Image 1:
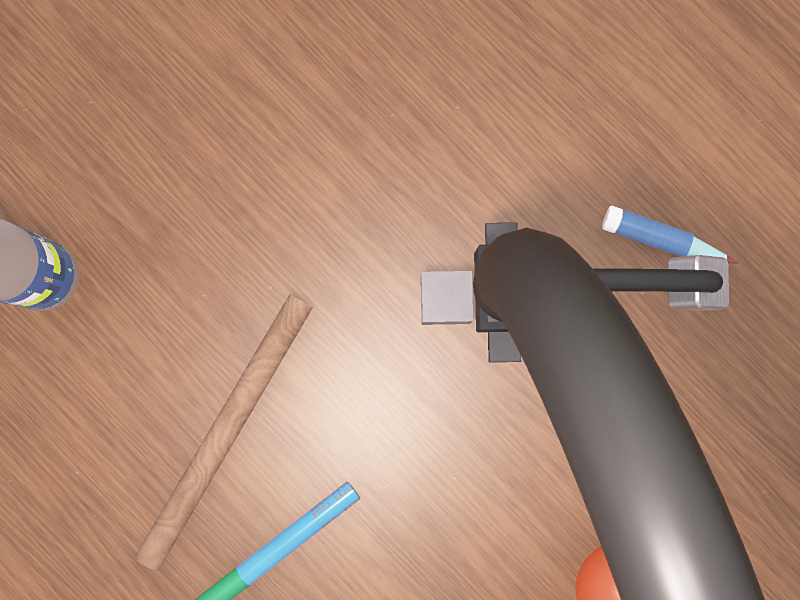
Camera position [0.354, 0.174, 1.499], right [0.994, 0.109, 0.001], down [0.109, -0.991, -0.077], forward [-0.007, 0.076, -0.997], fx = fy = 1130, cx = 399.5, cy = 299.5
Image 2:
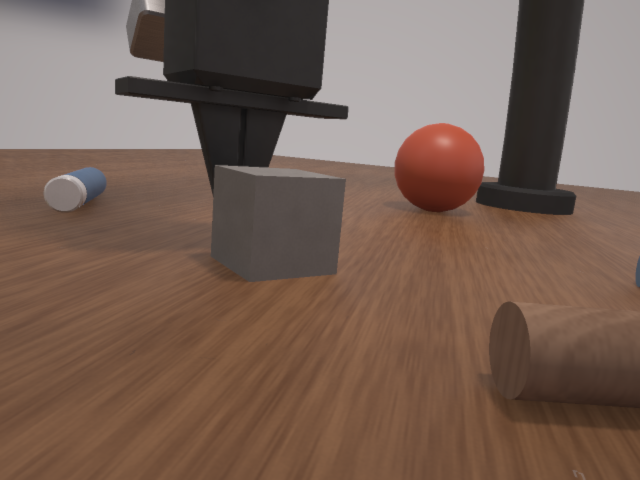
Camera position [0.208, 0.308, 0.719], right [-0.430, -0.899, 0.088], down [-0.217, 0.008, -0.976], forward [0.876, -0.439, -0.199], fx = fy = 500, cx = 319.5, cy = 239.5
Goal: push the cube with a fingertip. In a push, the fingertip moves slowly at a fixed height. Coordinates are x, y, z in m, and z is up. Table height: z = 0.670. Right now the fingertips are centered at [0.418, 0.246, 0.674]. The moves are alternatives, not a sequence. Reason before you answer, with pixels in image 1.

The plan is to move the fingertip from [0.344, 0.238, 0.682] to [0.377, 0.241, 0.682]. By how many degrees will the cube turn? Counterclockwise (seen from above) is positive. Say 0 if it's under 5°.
Center of mass: [446, 298]
Path: [394, 298] to [439, 299]
The line of the push goes through the center of mass.
That leaves almost no lever to turn it.
Answer: 0

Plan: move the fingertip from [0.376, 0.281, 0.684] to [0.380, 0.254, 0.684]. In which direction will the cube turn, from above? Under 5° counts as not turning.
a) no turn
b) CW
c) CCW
Center of mass: [446, 298]
Path: [444, 244] to [445, 280]
The line of the push goes through the center of mass.
That leaves almost no lever to turn it.
Answer: a

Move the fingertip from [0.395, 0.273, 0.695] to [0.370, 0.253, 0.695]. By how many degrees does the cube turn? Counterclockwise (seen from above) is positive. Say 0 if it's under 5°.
Center of mass: [446, 298]
Path: [469, 255] to [433, 279]
Looking along the push, its line passes 0.016 m right of the center of mass.
Pushing on the right turns it counterclockwise.
Answer: 15

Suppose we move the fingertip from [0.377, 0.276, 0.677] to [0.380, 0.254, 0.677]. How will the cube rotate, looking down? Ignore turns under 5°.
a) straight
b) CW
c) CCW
Center of mass: [446, 298]
Path: [444, 252] to [445, 282]
The line of the push goes through the center of mass.
That leaves almost no lever to turn it.
Answer: a
